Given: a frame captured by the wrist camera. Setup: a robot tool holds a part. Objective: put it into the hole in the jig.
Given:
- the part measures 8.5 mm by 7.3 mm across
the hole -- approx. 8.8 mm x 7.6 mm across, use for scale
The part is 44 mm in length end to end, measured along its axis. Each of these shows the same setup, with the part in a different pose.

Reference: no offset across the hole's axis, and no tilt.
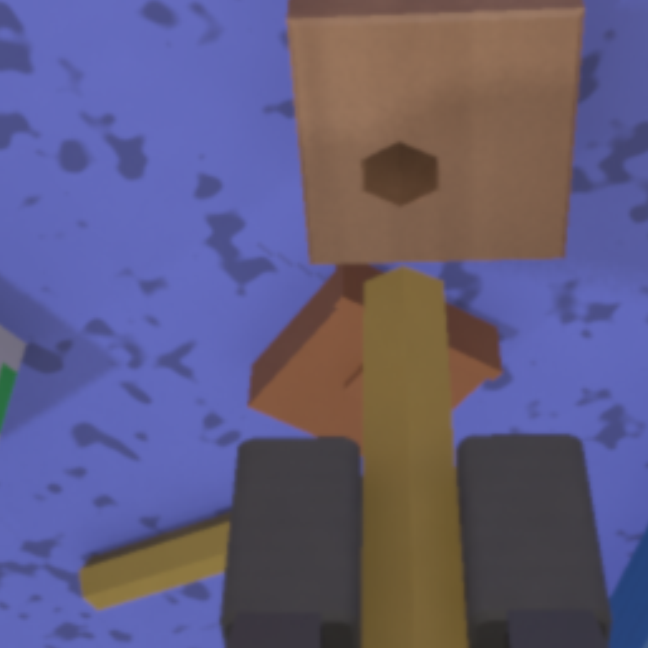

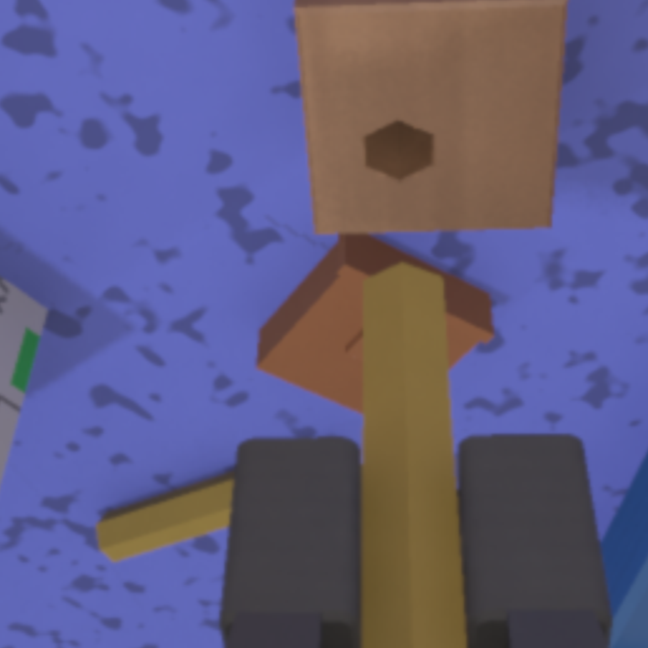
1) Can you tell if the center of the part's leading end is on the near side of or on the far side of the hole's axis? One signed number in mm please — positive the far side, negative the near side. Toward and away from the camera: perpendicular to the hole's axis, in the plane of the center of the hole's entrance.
-5.7

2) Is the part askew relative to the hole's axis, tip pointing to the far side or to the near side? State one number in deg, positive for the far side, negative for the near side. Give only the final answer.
0

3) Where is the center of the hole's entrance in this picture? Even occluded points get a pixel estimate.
[398, 152]

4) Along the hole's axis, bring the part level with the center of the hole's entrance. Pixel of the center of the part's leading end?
[398, 112]

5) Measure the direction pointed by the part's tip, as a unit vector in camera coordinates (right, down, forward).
[0.03, -0.63, 0.78]

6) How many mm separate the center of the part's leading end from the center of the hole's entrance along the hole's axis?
27.8 mm

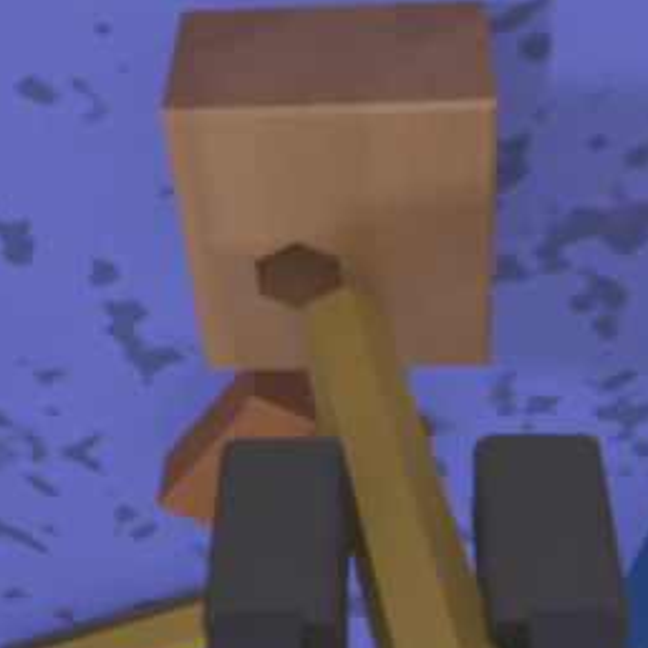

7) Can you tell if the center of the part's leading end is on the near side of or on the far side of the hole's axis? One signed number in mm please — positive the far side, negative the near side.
4.3

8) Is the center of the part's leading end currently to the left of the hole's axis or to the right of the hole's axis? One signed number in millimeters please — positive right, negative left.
4.0

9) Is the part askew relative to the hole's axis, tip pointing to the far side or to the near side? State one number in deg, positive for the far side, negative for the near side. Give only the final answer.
7

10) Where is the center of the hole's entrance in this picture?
[299, 278]

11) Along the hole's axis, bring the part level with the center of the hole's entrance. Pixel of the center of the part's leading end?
[341, 313]

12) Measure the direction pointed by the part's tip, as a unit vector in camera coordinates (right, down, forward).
[-0.16, -0.51, 0.84]

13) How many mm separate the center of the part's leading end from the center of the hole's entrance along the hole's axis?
1.1 mm

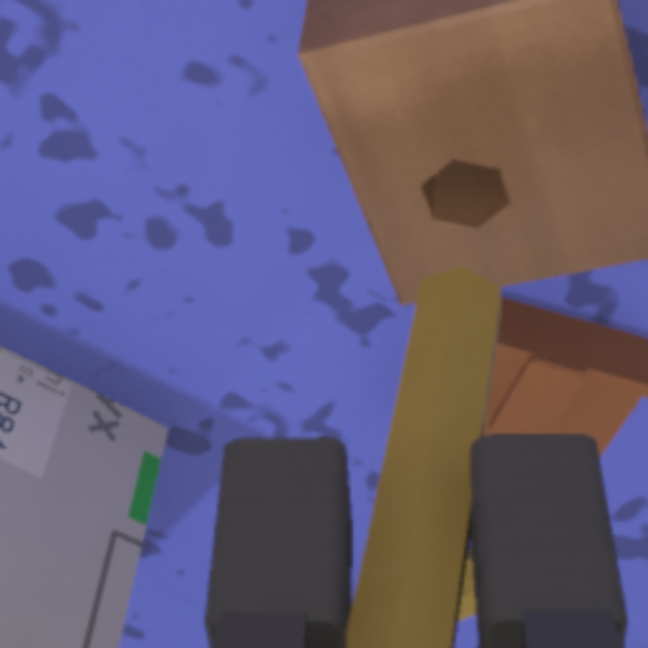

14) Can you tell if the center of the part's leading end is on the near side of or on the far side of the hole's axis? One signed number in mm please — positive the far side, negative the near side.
4.7

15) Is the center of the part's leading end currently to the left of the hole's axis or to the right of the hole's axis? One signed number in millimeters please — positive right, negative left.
-0.6

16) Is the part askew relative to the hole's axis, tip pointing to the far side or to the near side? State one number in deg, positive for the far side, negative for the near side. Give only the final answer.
-1

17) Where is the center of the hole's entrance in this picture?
[465, 196]

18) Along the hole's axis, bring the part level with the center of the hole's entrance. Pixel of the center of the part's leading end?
[460, 233]

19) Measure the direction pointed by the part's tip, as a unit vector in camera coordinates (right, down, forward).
[0.21, -0.61, 0.76]

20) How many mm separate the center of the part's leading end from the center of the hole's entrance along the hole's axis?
9.3 mm

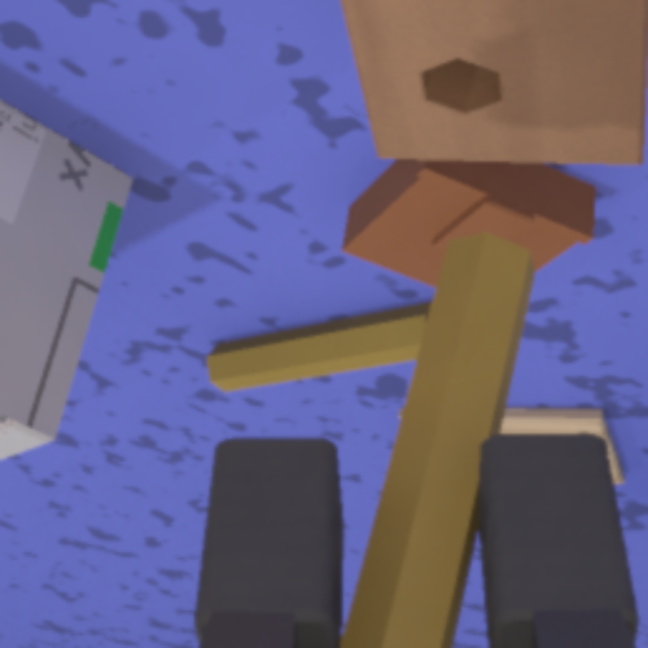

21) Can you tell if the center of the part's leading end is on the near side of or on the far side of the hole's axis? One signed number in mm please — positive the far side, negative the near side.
-1.5

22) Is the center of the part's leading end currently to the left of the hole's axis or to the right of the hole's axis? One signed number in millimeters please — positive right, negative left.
4.5

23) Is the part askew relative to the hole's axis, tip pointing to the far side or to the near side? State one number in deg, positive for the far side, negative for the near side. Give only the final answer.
-1

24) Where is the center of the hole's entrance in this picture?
[461, 88]

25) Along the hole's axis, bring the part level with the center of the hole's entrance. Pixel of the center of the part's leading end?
[508, 83]

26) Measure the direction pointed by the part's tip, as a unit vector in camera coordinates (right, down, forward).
[0.28, -0.80, 0.53]

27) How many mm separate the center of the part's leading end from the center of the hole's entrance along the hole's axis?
20.0 mm

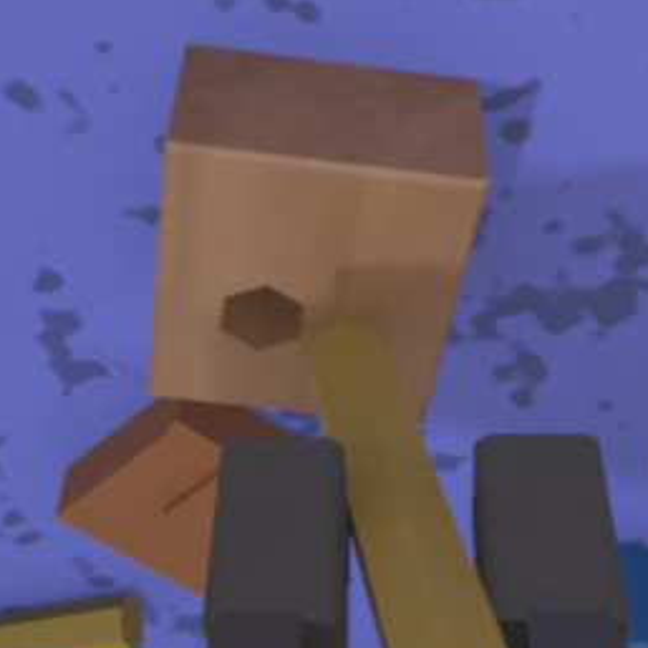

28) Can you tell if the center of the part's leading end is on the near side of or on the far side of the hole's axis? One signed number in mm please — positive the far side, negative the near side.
2.8

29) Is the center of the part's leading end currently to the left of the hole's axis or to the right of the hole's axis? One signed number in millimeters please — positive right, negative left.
8.0

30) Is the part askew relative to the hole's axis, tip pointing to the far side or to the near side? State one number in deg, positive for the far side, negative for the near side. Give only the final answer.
17

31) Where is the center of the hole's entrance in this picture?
[262, 320]

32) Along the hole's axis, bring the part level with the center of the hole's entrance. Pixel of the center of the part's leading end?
[344, 345]

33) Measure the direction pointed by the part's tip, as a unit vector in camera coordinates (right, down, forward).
[-0.15, -0.35, 0.93]

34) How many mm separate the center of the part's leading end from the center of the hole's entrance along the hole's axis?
1.4 mm
